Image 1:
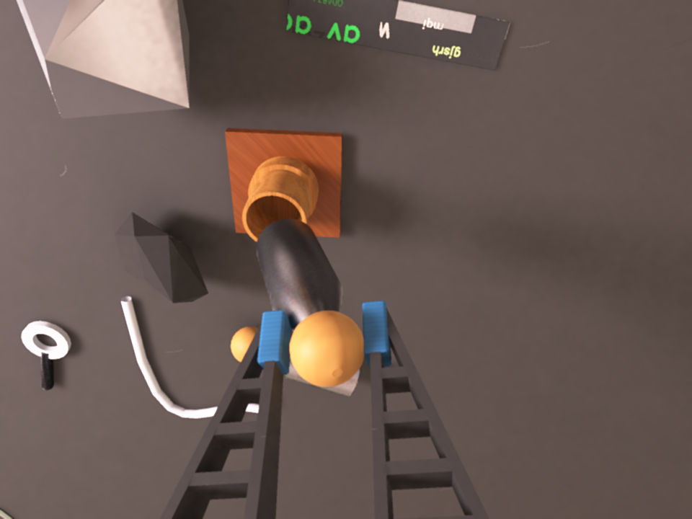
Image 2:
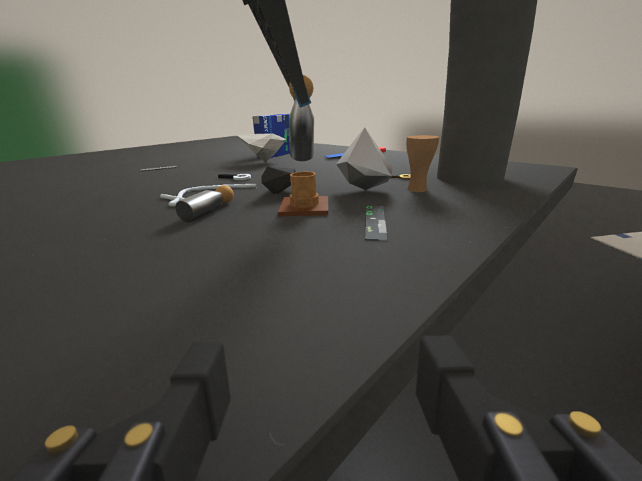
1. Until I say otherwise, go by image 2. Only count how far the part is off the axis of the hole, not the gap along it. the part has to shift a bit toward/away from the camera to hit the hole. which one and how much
away, 7.4 mm
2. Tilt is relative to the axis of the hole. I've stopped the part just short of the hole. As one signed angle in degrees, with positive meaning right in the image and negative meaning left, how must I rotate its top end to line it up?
-2.7°
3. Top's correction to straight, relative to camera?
19.1° away from the camera.
